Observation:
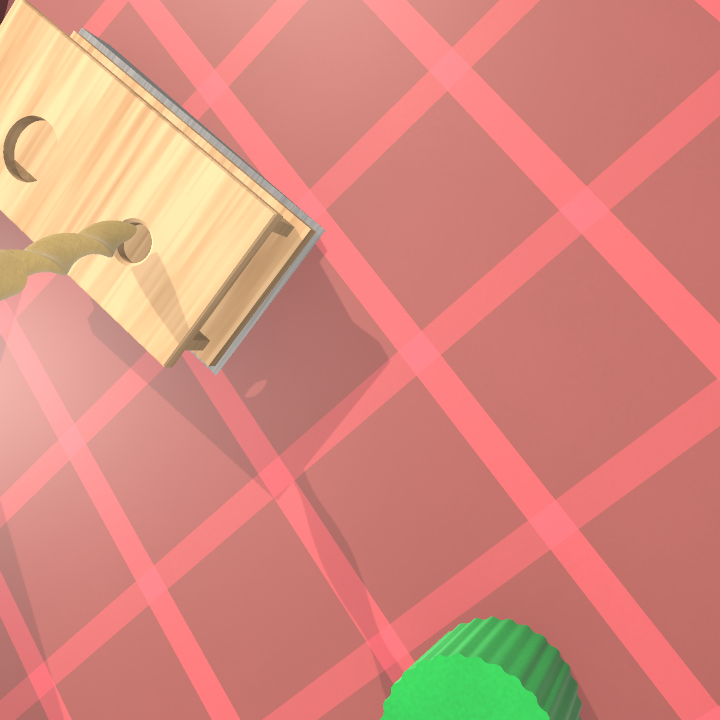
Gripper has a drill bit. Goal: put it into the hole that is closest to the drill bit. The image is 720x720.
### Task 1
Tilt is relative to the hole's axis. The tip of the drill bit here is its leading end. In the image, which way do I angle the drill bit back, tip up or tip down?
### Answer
Tip down

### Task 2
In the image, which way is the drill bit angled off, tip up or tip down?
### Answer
Tip up

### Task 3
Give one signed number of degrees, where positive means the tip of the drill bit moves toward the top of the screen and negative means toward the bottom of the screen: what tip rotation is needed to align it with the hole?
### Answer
-14

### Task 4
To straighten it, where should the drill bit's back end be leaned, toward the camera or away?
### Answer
It should be leaned away from the camera.

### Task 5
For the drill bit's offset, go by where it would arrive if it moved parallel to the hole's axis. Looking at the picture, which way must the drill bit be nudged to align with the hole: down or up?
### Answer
Down

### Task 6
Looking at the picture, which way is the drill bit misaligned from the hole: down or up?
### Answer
Up

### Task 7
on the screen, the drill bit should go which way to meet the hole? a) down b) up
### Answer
a
